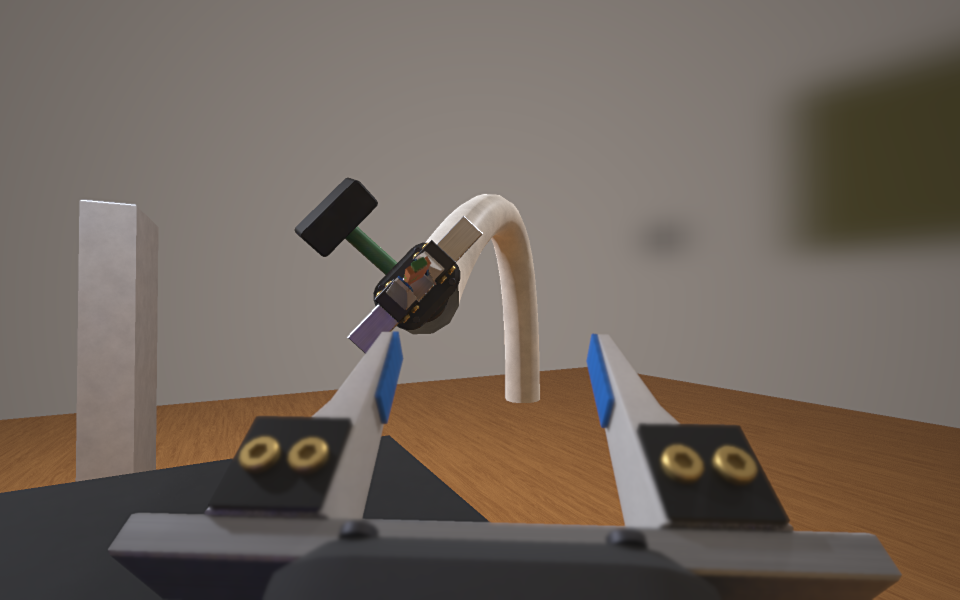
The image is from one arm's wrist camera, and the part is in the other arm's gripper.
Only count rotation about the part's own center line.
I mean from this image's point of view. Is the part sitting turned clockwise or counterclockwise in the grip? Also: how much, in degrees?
15.7 degrees clockwise

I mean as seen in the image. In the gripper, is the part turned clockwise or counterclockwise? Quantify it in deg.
15.7 degrees clockwise

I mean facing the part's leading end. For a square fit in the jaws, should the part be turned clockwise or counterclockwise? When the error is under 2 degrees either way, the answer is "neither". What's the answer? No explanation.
Counterclockwise

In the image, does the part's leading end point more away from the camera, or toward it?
Toward
